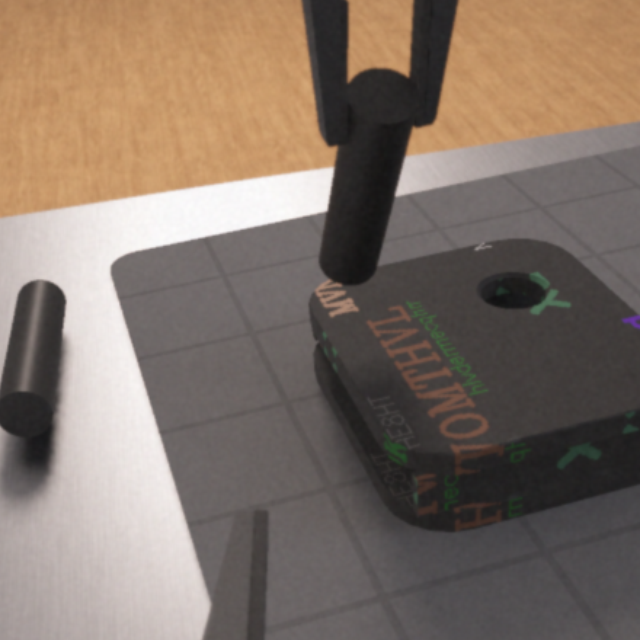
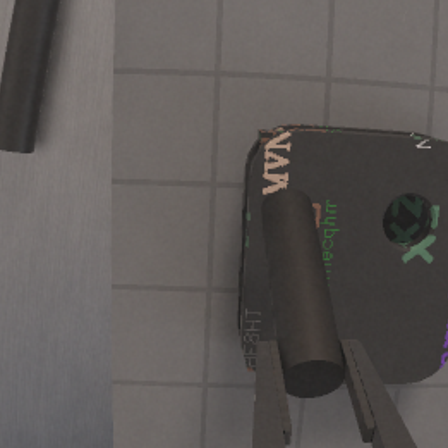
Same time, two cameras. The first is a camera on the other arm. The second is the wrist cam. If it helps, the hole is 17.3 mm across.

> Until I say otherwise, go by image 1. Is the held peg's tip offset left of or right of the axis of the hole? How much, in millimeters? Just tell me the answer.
42.4 mm left
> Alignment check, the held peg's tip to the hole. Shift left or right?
right
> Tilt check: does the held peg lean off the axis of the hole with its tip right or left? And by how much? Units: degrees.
11° left
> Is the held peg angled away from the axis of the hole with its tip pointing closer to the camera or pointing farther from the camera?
farther
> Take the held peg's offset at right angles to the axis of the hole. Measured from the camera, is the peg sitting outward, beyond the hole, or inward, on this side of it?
Inward
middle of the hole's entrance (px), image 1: (513, 290)
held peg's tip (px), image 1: (348, 260)
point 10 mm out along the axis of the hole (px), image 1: (514, 256)
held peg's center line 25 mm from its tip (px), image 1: (360, 200)
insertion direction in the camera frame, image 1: [0.09, 0.82, 0.57]
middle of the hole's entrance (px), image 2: (408, 222)
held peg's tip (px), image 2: (286, 208)
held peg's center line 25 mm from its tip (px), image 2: (296, 270)
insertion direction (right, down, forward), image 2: [-0.01, -0.27, 0.96]
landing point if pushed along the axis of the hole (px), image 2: (279, 198)
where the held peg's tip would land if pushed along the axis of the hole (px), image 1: (351, 314)
